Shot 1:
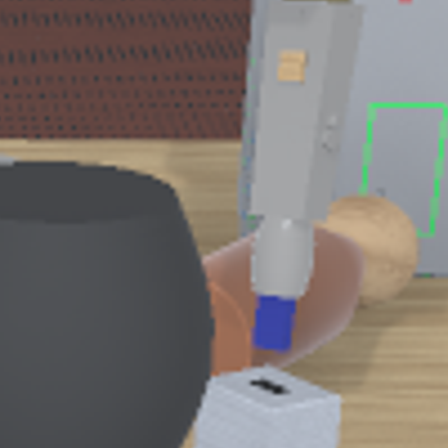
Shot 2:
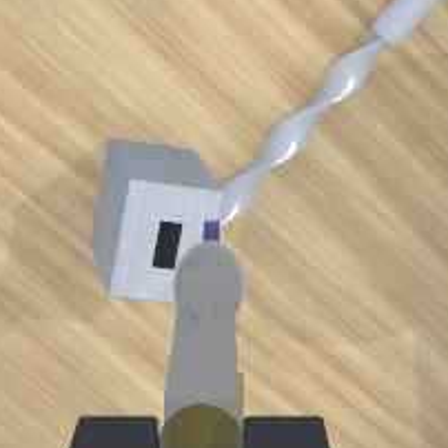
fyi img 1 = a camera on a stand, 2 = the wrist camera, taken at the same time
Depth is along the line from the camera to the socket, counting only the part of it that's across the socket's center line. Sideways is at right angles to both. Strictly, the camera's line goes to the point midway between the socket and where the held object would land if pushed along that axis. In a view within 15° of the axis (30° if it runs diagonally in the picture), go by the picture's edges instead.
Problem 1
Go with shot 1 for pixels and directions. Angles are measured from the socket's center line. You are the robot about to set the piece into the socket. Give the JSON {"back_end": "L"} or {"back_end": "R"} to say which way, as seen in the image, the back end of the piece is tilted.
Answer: {"back_end": "R"}
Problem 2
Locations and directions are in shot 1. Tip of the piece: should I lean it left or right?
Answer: Right.
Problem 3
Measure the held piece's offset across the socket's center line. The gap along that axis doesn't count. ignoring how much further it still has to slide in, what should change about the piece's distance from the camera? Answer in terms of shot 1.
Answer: make it farther
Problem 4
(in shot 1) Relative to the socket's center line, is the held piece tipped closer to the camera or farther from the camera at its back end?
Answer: Farther
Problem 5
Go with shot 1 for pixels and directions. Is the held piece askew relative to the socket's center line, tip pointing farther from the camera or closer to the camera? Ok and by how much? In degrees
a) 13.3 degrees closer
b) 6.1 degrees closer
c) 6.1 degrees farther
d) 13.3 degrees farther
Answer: a
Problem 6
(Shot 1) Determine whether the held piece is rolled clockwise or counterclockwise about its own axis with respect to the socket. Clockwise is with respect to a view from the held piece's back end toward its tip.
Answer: Counterclockwise
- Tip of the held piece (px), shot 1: (270, 349)
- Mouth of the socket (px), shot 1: (270, 386)
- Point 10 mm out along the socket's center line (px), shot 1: (276, 319)
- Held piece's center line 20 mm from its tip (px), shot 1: (289, 205)
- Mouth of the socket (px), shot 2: (167, 245)
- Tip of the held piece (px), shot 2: (211, 238)
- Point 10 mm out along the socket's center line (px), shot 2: (180, 270)
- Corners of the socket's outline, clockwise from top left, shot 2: (161, 222), (181, 225), (172, 267), (153, 265)
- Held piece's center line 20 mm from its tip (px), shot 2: (208, 313)
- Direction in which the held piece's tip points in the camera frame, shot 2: [0.00, -0.29, 0.96]
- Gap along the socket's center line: 7.3 mm
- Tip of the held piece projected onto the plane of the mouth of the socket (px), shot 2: (201, 221)
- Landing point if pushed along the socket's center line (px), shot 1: (265, 398)
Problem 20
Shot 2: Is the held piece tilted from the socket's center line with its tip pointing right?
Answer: Yes
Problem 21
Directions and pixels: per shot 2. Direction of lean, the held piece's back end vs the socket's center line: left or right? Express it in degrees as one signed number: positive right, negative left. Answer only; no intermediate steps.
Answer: -13.5
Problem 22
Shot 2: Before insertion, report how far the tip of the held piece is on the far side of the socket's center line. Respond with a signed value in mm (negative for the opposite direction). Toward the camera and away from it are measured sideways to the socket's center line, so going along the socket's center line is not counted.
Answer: -0.5
